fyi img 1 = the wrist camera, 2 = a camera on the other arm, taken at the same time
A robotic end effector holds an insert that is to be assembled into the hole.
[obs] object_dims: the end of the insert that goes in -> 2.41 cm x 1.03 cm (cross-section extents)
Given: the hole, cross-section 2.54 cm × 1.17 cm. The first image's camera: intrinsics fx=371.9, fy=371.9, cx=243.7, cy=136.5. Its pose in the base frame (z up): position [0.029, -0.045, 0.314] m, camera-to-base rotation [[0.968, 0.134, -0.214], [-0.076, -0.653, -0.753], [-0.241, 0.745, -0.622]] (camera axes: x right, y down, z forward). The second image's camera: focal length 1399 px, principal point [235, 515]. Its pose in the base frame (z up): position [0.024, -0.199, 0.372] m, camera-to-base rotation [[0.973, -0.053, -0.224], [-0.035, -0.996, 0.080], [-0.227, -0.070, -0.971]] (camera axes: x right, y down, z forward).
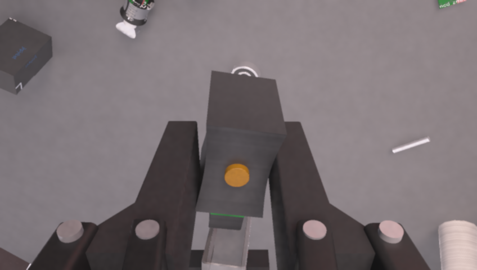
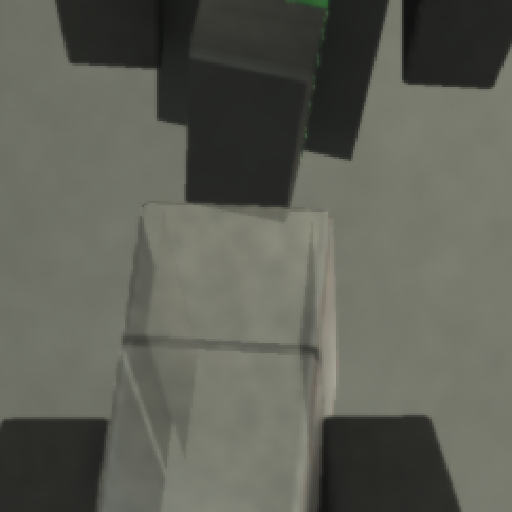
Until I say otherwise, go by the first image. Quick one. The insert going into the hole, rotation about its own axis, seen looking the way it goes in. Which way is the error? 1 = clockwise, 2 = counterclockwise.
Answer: 2
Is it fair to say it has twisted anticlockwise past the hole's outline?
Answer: Yes
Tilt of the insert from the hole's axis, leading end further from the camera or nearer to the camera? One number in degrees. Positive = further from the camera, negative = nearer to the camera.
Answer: 1
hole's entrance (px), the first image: [229, 232]
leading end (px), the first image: [224, 202]
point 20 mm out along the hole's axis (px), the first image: [232, 192]
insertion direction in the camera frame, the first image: [-0.07, 0.82, 0.57]
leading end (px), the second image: [240, 147]
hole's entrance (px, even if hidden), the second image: [248, 293]
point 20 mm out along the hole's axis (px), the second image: [271, 98]
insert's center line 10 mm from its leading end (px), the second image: [262, 55]
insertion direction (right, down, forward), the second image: [-0.10, 0.94, -0.33]
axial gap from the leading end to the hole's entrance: 14.6 mm
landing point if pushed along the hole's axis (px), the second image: [223, 291]
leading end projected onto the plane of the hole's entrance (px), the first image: [223, 231]
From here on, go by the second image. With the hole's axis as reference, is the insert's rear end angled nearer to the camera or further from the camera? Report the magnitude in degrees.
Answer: 1 degree nearer
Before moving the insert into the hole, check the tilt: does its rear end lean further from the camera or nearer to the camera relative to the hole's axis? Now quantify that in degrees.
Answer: 1 degree nearer
